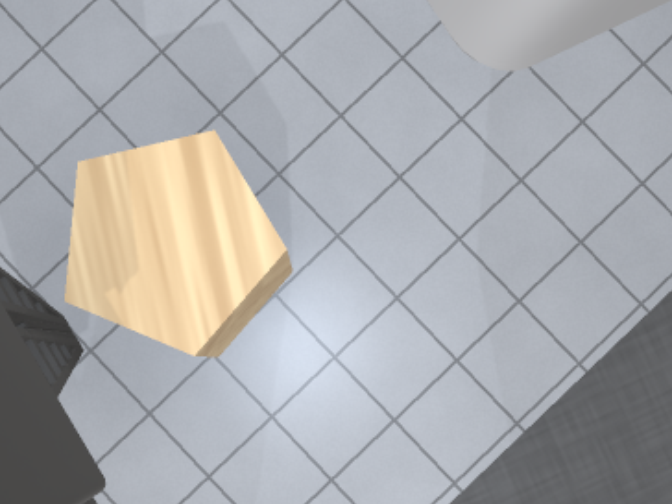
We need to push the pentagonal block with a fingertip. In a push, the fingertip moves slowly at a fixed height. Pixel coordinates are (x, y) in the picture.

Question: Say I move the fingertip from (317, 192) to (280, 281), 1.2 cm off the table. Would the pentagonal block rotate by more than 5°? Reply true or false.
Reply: true

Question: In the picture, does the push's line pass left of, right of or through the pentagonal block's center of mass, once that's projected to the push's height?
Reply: Right of it

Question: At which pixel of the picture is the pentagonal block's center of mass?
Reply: (183, 252)

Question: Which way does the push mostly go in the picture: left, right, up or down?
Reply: down
